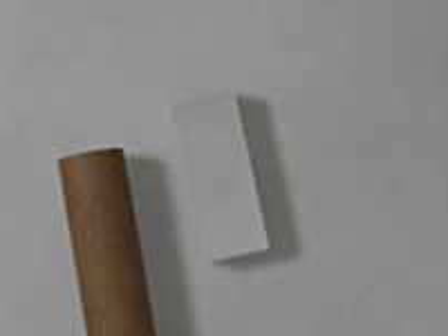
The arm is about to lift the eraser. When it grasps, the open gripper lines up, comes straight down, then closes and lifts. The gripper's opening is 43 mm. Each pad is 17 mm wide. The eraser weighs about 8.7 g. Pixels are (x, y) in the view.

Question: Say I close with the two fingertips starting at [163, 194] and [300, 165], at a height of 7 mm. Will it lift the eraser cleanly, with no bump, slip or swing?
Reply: Yes
